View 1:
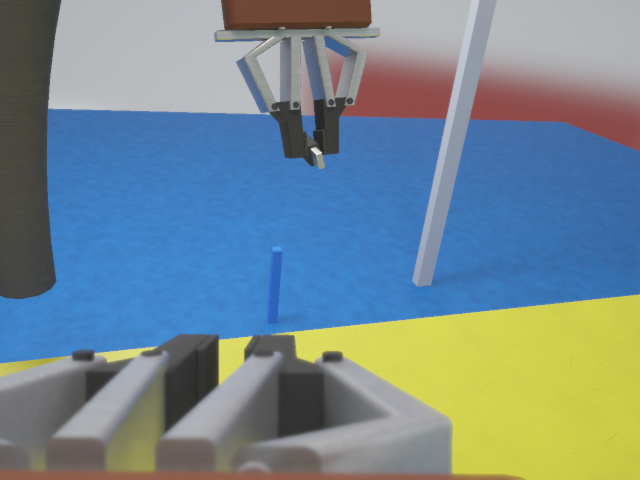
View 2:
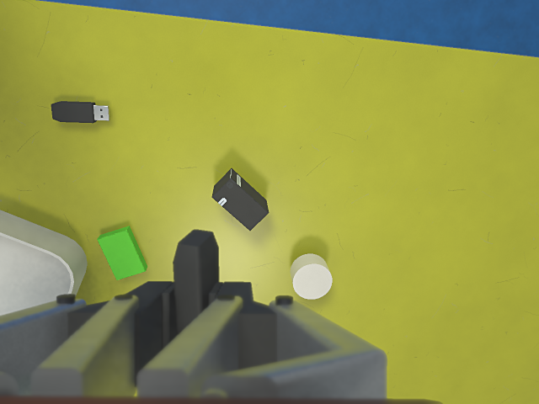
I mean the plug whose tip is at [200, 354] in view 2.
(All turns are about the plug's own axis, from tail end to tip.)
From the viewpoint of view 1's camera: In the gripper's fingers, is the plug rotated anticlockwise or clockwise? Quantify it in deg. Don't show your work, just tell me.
15° anticlockwise
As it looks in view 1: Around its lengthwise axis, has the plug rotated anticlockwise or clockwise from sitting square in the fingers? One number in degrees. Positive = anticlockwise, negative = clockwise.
+15
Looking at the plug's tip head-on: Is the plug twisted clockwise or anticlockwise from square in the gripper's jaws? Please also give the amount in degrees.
15° anticlockwise
